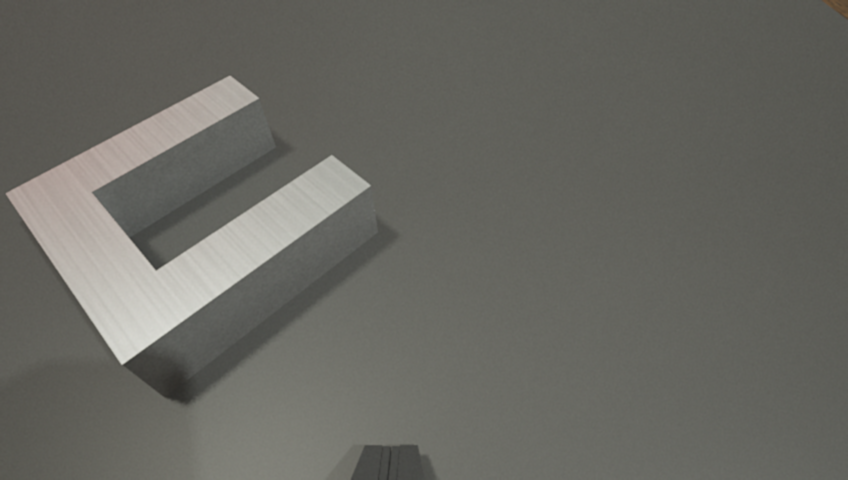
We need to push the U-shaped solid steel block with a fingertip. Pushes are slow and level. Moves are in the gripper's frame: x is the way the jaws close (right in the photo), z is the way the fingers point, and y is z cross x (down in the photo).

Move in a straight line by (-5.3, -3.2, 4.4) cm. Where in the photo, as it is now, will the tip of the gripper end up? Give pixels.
(219, 259)

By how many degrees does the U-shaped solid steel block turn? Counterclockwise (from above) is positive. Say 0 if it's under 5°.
0
